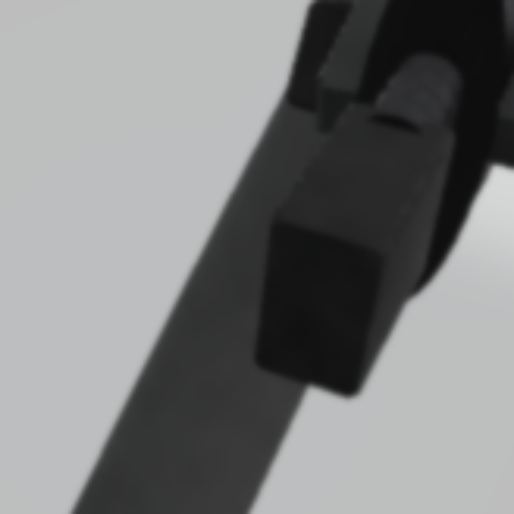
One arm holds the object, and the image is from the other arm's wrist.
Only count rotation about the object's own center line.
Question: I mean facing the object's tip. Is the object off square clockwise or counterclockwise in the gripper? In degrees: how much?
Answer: clockwise, 6°
